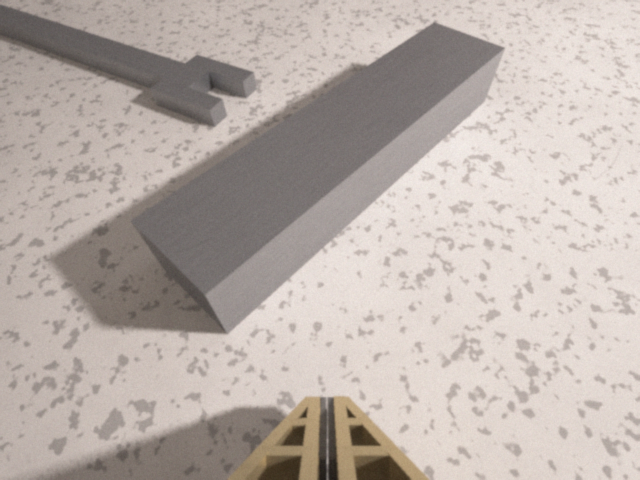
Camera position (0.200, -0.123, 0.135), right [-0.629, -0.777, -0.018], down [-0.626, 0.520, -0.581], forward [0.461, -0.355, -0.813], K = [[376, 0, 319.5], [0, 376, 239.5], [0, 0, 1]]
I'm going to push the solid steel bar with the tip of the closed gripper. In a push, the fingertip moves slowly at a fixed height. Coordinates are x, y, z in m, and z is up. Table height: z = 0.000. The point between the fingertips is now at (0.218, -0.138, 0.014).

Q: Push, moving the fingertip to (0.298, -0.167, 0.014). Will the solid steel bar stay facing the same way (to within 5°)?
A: No.

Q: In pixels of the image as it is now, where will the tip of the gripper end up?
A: (259, 207)

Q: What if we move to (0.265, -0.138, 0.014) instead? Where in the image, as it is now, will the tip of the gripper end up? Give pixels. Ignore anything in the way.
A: (244, 301)

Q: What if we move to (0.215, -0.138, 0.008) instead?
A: (335, 421)
